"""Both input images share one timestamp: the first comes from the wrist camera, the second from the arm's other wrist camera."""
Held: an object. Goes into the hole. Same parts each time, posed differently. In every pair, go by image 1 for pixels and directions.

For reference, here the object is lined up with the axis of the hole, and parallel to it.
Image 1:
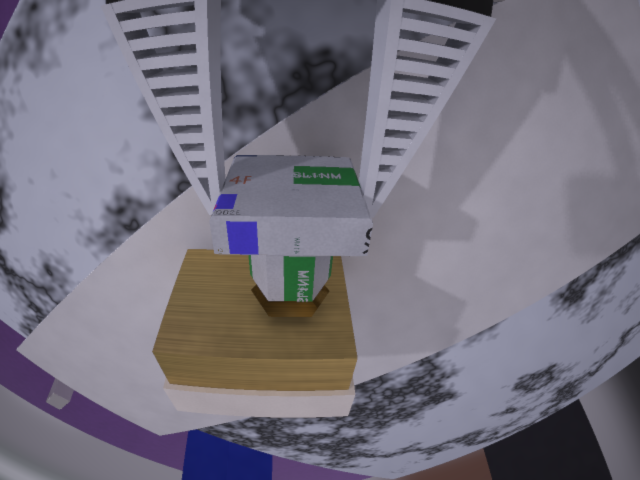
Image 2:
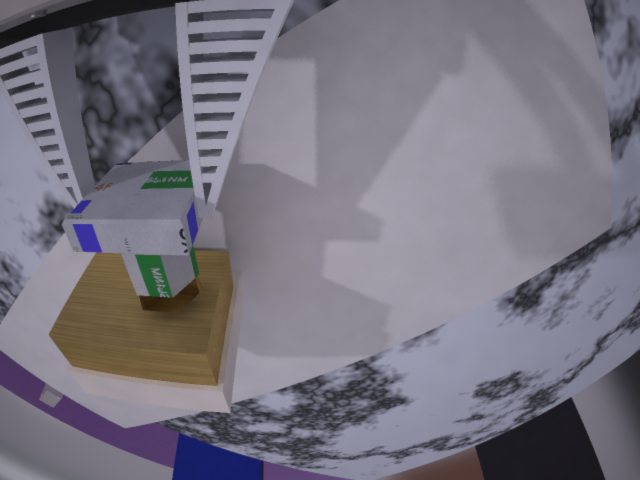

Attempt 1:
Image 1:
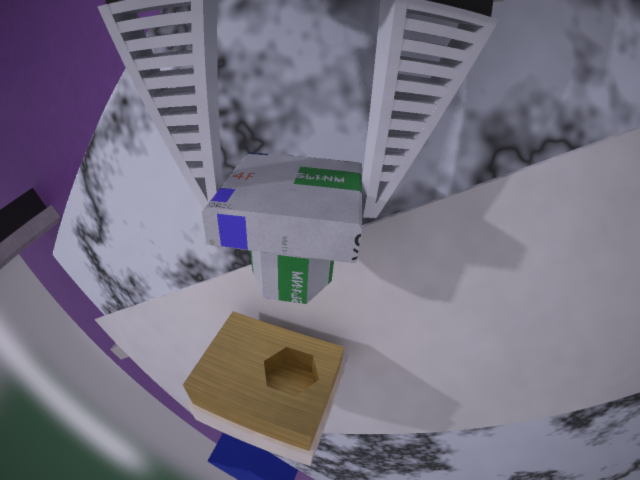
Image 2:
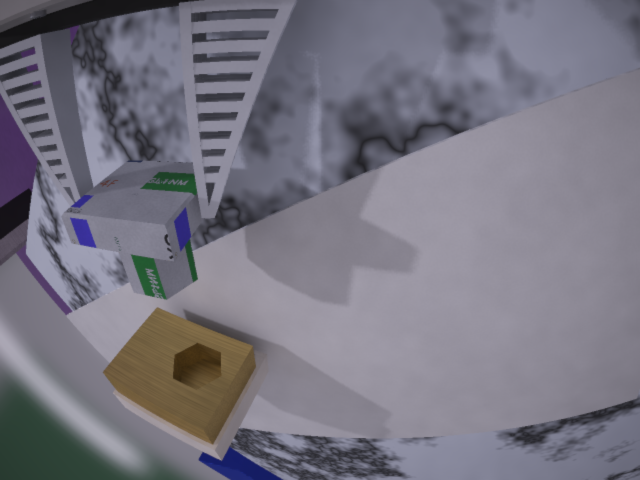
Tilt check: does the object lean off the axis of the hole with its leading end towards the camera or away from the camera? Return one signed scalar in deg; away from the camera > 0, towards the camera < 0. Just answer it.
-1
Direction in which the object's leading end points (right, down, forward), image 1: [-0.06, 0.81, 0.58]
